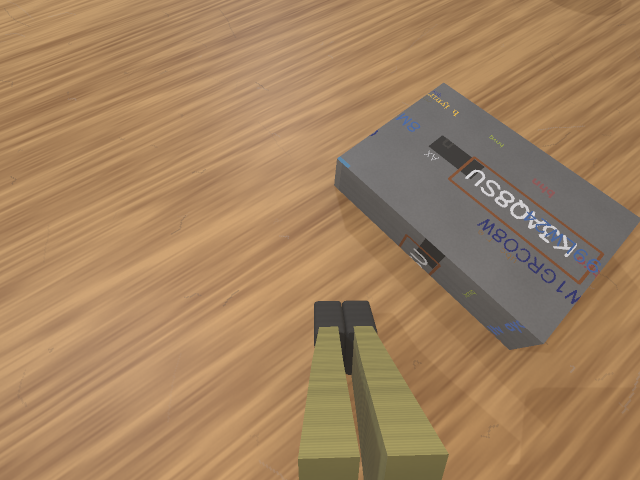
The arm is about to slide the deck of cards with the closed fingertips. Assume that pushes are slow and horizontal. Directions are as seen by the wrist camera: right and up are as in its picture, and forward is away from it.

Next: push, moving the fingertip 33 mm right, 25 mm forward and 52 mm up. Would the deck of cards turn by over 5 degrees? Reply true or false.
true
